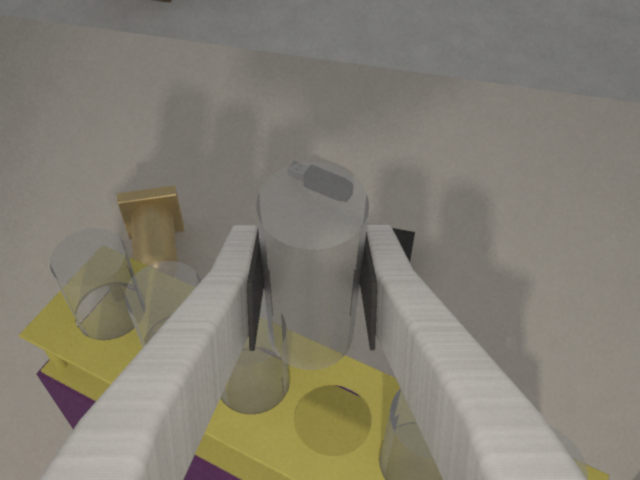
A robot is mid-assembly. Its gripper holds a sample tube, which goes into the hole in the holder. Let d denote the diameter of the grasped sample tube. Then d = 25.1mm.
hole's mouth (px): [332, 418]
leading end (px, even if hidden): [311, 332]
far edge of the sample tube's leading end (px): [312, 299]
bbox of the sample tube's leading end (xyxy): [273, 299, 349, 367]
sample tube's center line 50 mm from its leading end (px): [312, 230]
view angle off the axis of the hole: 24 degrees
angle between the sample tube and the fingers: 58 degrees
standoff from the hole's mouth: 42.9 mm
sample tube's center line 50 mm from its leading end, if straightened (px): [311, 221]
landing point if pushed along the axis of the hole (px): [310, 397]
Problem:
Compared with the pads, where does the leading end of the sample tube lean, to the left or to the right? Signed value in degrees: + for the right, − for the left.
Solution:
-1
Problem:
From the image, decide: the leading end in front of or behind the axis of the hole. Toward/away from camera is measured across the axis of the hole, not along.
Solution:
behind
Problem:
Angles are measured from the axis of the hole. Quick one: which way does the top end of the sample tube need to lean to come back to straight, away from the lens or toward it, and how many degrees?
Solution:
Away from the lens, 3°
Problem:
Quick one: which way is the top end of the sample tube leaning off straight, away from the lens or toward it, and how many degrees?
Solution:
Toward the lens, 3°
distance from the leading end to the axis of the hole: 10.6 mm
